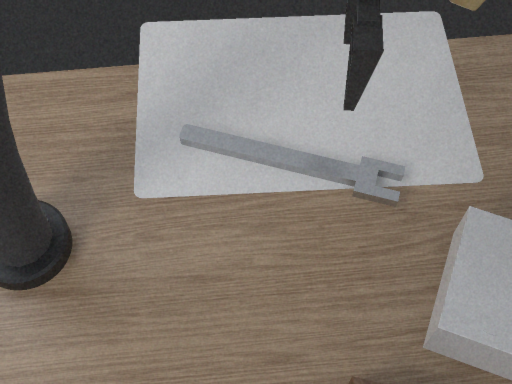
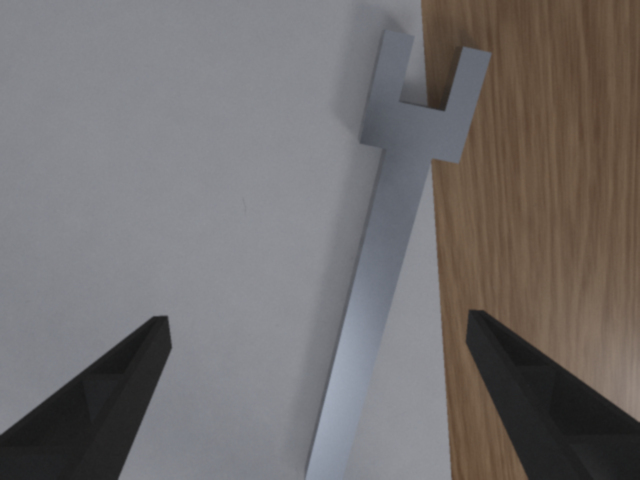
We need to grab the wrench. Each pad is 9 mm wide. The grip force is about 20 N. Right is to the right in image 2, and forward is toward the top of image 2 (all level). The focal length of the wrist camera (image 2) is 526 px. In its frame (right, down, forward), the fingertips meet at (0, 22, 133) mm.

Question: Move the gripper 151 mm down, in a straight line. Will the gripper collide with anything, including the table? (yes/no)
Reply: yes
